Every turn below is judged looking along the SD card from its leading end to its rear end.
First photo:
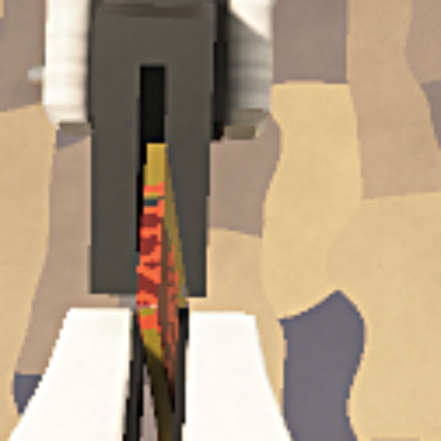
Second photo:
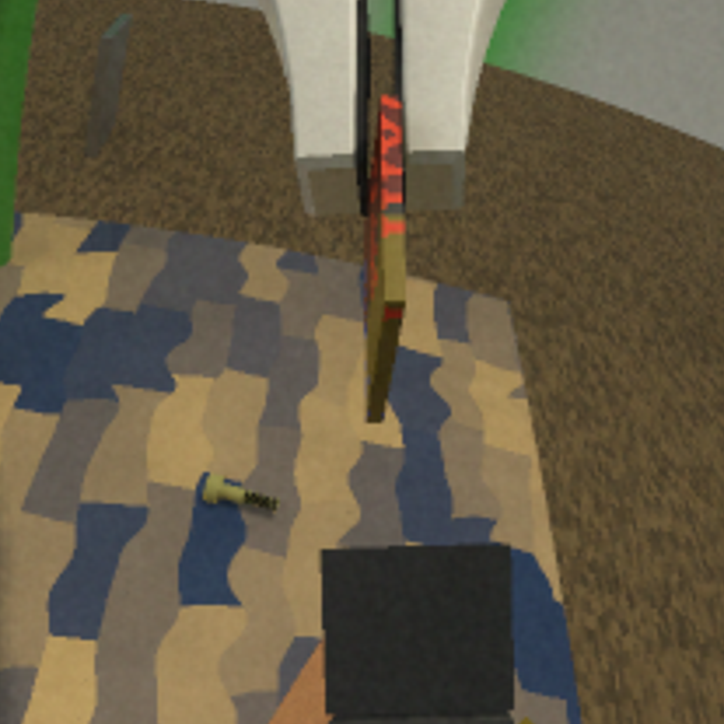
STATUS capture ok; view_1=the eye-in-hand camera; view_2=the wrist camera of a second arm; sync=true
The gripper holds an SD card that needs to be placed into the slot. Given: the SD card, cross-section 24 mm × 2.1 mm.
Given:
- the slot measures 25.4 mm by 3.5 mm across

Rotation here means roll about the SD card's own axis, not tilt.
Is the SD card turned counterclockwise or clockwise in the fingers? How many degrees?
Clockwise, 8°

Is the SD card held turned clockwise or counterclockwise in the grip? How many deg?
Clockwise, 8°
